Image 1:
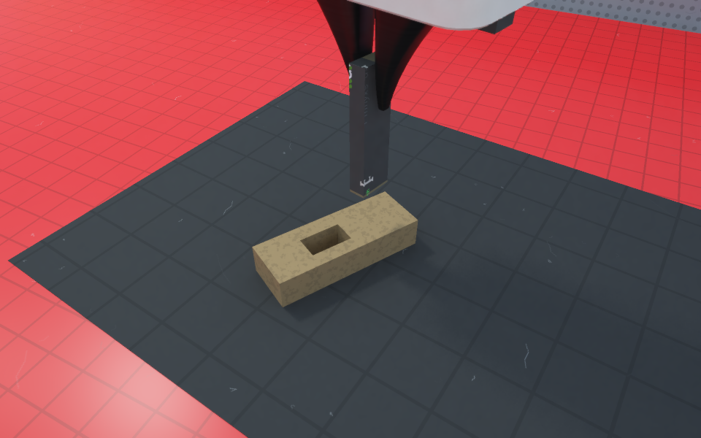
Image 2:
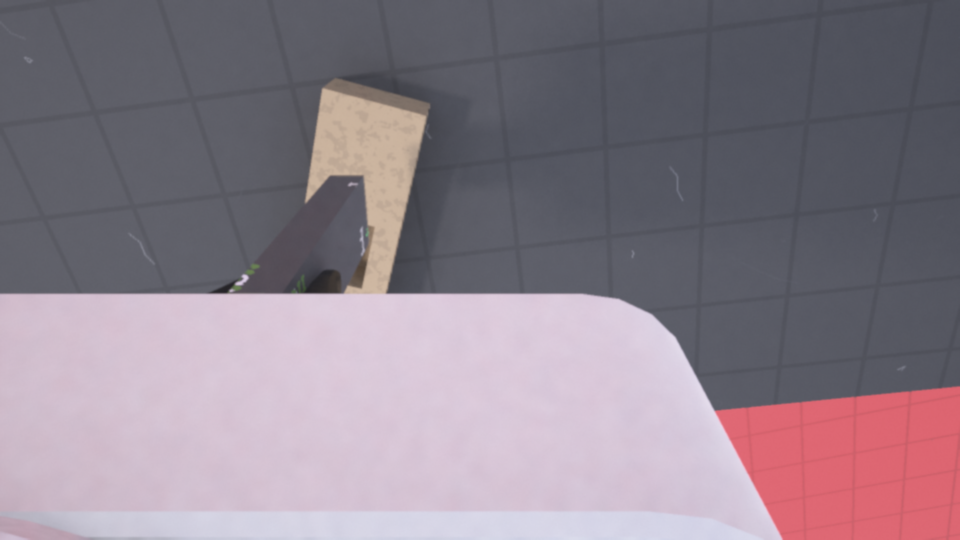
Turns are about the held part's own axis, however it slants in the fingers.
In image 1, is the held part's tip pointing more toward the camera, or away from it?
away

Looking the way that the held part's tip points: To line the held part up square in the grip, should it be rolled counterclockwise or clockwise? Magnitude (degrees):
0°

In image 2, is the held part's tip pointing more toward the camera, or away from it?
away
